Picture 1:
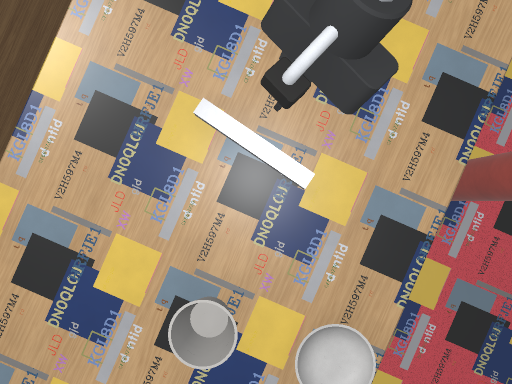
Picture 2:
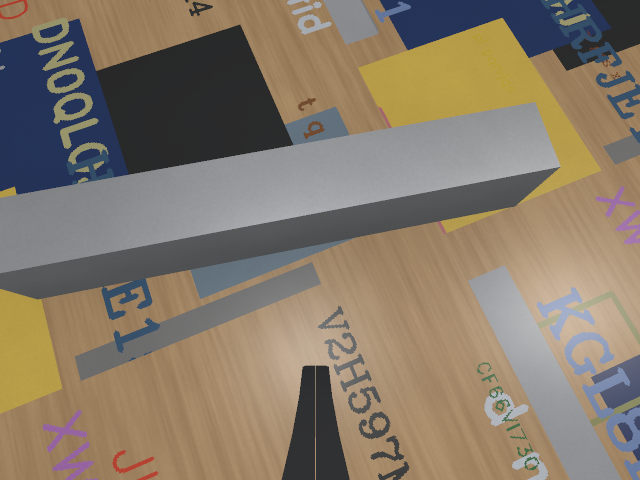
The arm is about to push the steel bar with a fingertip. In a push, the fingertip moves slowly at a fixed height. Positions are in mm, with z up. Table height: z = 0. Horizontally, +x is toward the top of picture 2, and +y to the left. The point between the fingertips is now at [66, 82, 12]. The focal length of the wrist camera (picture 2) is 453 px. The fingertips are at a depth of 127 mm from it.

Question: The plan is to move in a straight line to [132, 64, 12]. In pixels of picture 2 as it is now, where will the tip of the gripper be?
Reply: [372, 160]

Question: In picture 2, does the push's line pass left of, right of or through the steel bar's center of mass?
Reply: Right of it

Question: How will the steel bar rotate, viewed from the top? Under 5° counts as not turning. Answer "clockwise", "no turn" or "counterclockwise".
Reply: counterclockwise

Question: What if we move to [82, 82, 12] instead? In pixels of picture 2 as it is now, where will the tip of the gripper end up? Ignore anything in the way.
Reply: [315, 314]

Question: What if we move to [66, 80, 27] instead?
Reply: [324, 371]

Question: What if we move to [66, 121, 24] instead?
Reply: [162, 371]
